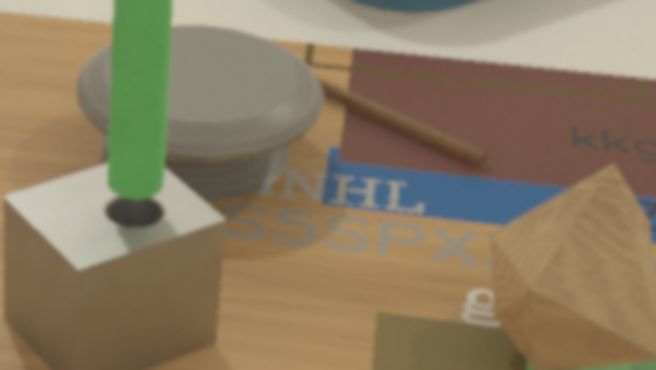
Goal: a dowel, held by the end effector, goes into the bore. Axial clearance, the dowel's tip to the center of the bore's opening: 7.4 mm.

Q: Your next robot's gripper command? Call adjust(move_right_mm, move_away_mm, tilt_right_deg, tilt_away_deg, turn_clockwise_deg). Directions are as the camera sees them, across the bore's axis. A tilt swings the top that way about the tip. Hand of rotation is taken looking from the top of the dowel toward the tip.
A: adjust(0.0, 0.0, 0, 0, 0)
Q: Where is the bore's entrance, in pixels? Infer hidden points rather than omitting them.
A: (134, 210)
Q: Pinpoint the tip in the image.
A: (135, 183)
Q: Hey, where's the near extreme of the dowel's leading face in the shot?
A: (134, 199)
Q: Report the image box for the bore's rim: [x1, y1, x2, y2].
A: [105, 194, 163, 226]
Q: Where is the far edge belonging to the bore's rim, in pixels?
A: (135, 194)
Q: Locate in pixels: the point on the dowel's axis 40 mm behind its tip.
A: (142, 25)
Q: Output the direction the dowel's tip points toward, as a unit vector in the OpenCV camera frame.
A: [0.00, 0.84, 0.54]
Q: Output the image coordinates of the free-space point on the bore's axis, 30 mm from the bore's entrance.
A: (139, 96)
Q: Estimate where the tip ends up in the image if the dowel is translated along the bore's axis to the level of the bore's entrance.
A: (134, 210)
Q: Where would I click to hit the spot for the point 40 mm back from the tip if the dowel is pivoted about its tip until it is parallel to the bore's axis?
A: (142, 25)
